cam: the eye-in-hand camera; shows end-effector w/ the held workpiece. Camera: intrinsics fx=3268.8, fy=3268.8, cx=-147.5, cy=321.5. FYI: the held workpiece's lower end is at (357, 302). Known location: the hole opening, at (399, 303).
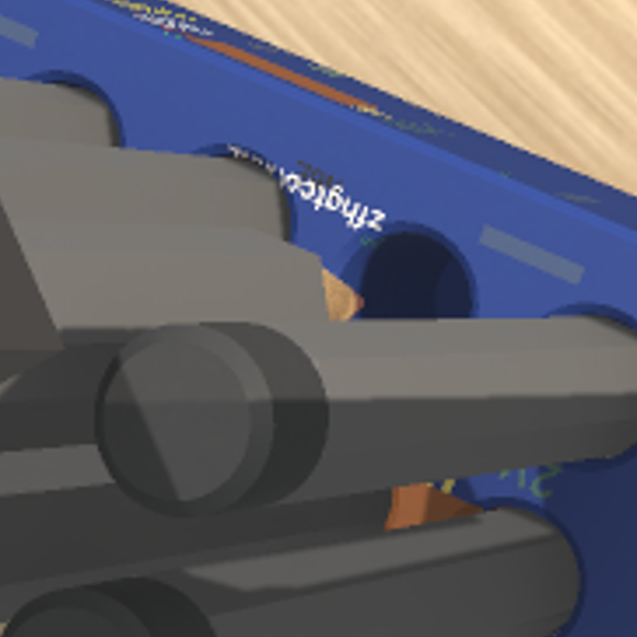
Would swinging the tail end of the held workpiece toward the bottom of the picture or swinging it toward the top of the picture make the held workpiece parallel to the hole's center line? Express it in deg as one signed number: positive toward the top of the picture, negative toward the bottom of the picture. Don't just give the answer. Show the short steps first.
Leading end at (357, 302)
30 mm back along its center line: (194, 306)
If it were straight, that would be at (201, 303)
The difference has a component of 2.9 px toward the bottom of the picture
At about 14.9 px/mm, that's 2.9 / 14.9 = 0.2 mm
Its tail end leans asin(0.2 / 30) = 0° that way
So: 0
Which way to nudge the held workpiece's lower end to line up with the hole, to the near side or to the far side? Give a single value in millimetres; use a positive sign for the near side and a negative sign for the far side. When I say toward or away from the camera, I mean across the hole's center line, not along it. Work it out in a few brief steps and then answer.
Leading end at (357, 302), hole at (399, 303)
Gap along the axis ≈ 15.3 mm
Pushed straight in, it lands at (423, 302)
Its miss has a component of 24.7 px to the near side
Scale that way ≈ 12.08 px/mm
Offset = 24.7 / 12.08 = 2.0 mm
So: -2.0
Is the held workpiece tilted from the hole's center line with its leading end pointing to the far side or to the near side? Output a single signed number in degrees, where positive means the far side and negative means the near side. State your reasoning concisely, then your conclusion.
Leading end at (357, 302)
30 mm back along its center line: (194, 306)
If it were straight, that would be at (201, 303)
The difference has a component of 6.9 px to the far side
At about 13.82 px/mm, that's 6.9 / 13.82 = 0.5 mm
Its tail end leans asin(0.5 / 30) = 1° that way, so its leading end points to the near side
So: -1
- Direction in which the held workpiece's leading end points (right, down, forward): [0.50, -0.01, 0.87]
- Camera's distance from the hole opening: 26.3 cm
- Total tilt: 1 deg
